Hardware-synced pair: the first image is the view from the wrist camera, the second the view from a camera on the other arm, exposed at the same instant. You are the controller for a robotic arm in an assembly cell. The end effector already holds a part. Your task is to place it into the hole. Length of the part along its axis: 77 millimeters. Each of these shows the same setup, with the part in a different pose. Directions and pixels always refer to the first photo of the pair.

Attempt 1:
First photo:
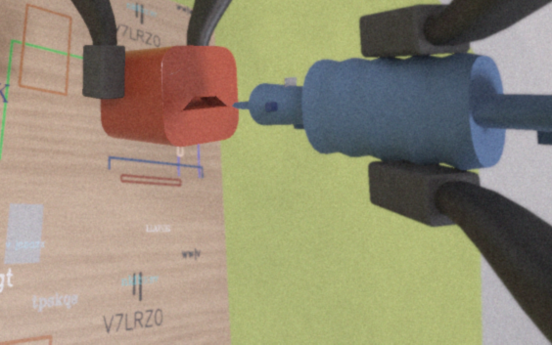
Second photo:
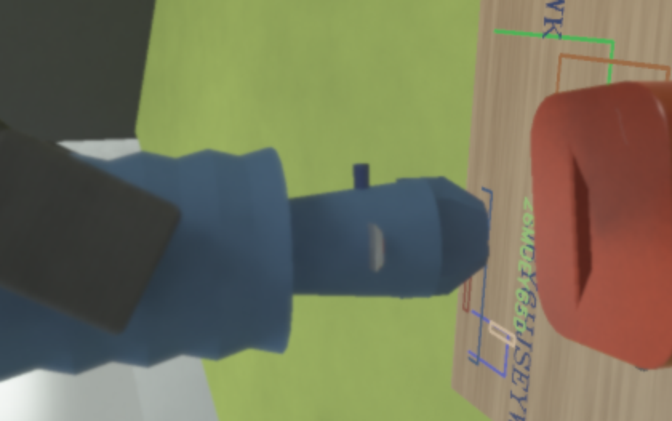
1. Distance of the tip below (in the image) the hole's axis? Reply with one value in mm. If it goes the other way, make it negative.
0.0
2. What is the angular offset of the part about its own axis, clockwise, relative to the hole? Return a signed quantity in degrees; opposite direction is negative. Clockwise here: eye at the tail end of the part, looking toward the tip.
0
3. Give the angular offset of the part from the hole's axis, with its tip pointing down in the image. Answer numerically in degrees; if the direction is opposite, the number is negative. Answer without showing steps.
0
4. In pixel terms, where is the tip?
(240, 103)
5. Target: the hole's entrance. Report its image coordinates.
(206, 102)

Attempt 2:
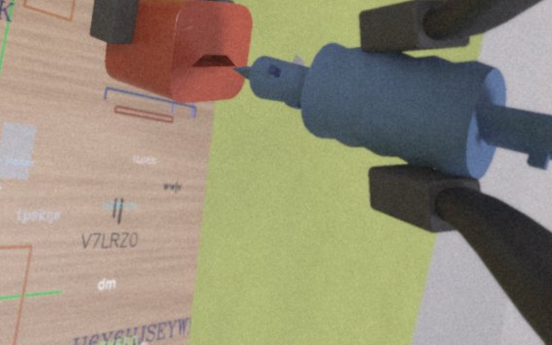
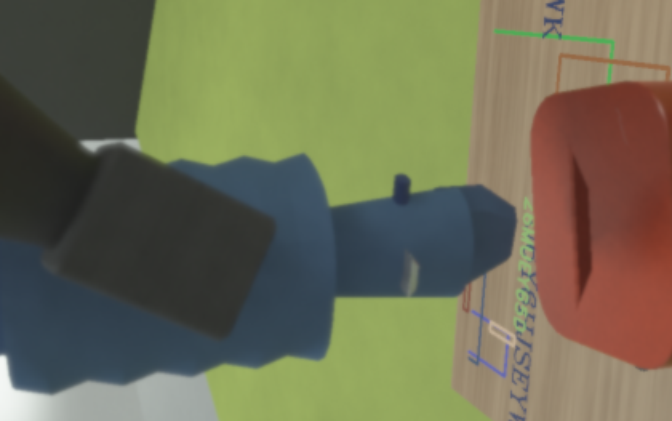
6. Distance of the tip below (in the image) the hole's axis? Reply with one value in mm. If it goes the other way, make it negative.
1.6
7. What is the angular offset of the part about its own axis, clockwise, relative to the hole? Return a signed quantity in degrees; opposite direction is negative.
24
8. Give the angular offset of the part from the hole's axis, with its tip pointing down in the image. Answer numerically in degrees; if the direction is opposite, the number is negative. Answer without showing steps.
1
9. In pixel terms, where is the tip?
(239, 72)
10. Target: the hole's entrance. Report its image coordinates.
(215, 61)
